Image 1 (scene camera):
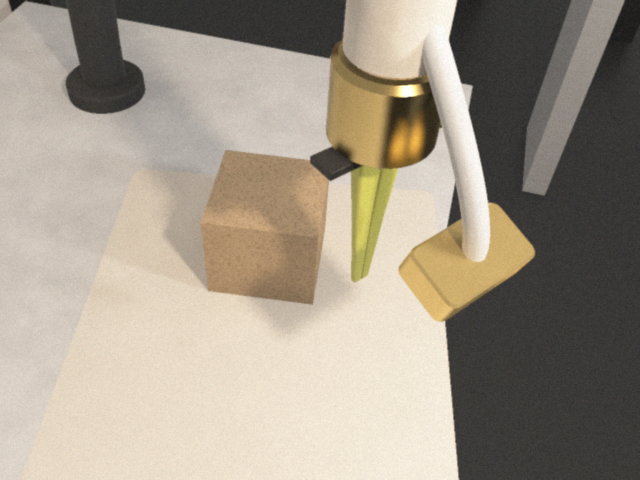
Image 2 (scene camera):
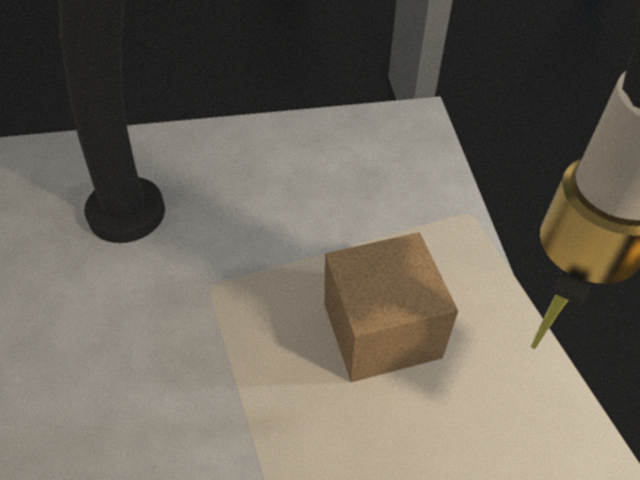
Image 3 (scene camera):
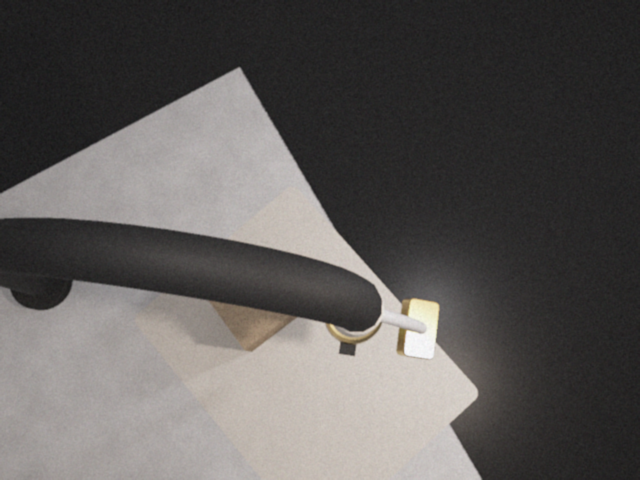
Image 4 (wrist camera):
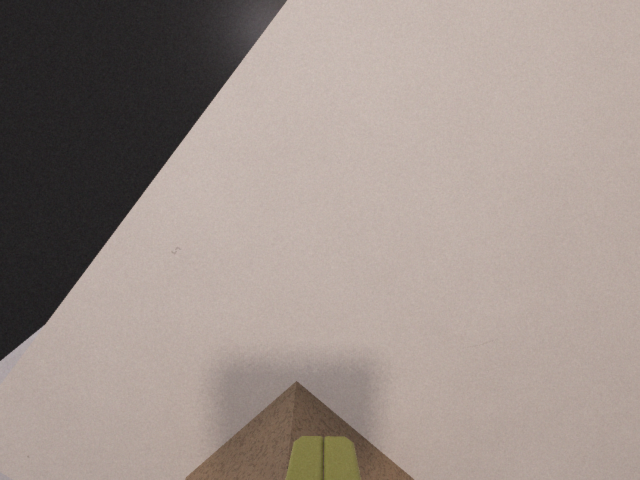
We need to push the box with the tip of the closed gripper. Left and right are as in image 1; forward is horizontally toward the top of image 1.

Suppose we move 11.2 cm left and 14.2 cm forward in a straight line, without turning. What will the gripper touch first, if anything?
Nothing
